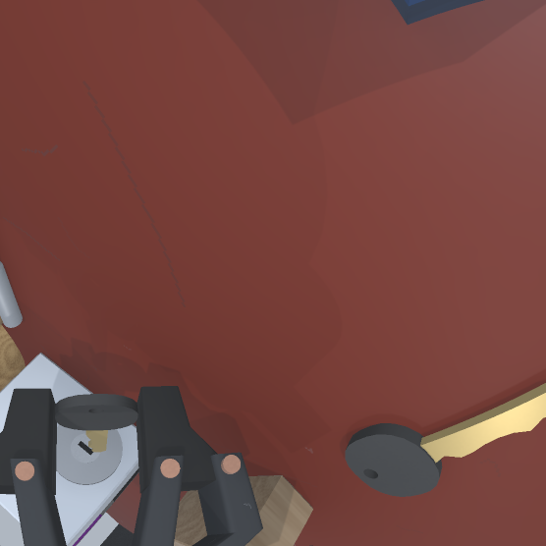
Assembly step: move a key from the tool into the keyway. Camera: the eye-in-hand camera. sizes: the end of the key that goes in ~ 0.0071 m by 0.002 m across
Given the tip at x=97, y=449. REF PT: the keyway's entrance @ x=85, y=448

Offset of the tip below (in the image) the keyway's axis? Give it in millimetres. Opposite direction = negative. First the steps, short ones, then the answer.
Tip at x=97, y=449, keyway at x=85, y=448
Gap along the axis ≈ 11.0 mm
Pushed straight in, it lands at x=97, y=456
Its miss has a component of 8.1 px down in the image
Scale that way ≈ 2.26 px/mm
Offset = 8.1 / 2.26 = 3.6 mm
Answer: +3.6

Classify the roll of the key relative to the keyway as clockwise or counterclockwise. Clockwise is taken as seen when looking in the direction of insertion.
Counterclockwise

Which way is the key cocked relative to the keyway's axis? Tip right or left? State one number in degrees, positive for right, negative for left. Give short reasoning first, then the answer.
Tip at x=97, y=449
50 mm back along its center line: x=96, y=407
If it were straight, that would be at x=96, y=404
The difference has a component of 0.3 px right
At about 3.75 px/mm, that's 0.3 / 3.75 = 0.1 mm
Its tail end leans asin(0.1 / 50) = 0° that way
Answer: 0
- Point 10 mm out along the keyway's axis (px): x=84, y=441
